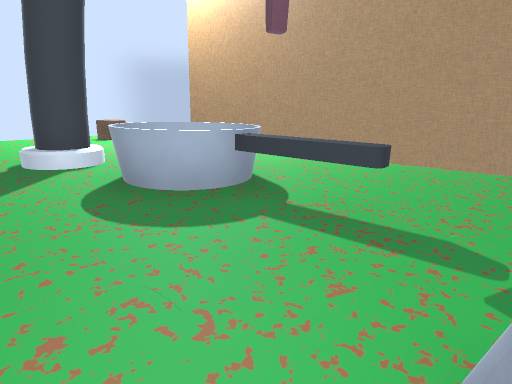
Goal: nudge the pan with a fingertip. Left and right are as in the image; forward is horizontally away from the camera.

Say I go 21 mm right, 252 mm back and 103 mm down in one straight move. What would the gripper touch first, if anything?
Nothing
